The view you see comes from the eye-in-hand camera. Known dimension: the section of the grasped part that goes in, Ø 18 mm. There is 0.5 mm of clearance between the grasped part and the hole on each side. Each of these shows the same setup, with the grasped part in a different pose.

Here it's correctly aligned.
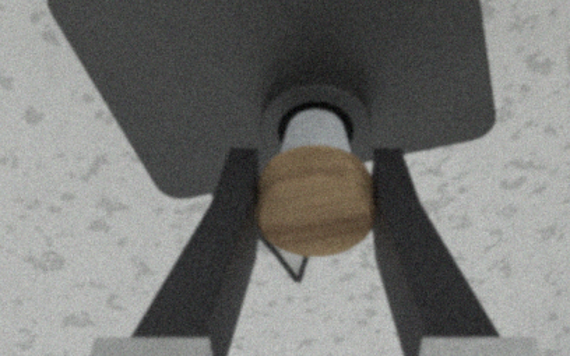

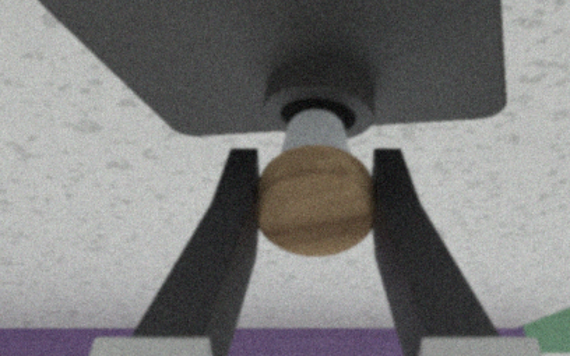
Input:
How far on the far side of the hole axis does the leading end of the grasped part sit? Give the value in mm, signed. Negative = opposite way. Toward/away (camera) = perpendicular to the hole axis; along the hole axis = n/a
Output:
2
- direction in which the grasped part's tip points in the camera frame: [0.00, -0.56, 0.83]
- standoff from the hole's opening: 3 mm
